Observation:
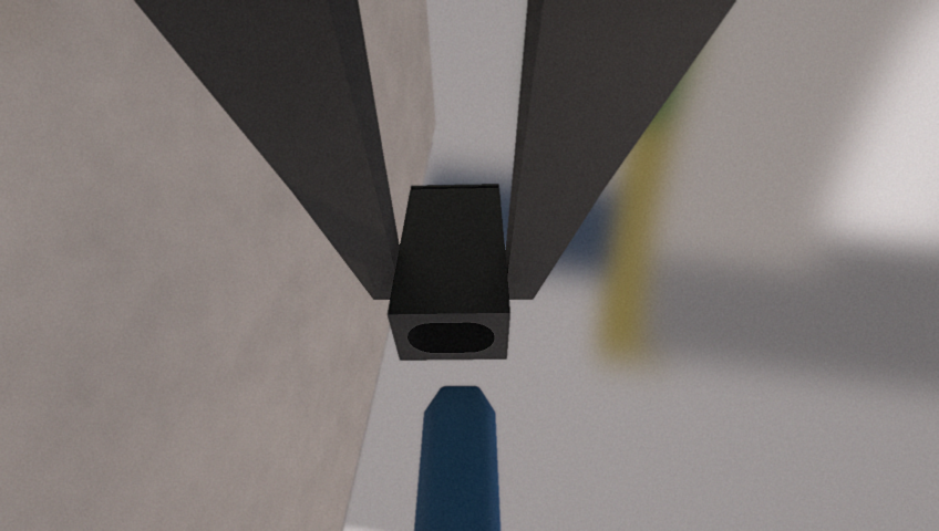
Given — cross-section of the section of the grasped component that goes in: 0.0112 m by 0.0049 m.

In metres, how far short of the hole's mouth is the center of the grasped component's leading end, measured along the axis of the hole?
0.0097 m
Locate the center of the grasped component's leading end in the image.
[460, 389]
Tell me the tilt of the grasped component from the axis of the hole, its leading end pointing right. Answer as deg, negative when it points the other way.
0.0
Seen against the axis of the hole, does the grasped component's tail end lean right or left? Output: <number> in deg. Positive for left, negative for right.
0.0
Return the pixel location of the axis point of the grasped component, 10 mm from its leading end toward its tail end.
[458, 454]
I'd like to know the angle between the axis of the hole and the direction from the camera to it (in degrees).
55.5
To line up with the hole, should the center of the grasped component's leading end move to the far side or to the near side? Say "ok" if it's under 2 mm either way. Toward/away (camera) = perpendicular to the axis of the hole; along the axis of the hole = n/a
ok
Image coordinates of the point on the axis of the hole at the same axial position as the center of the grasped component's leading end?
[449, 389]
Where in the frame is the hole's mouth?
[451, 338]
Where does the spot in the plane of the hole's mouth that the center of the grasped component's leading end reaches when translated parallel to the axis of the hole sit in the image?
[461, 339]
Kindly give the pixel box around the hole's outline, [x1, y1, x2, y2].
[407, 322, 494, 352]
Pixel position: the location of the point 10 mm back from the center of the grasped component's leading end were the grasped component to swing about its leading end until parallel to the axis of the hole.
[458, 454]
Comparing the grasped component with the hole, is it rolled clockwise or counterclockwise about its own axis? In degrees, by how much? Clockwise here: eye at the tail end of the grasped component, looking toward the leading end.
0.0°
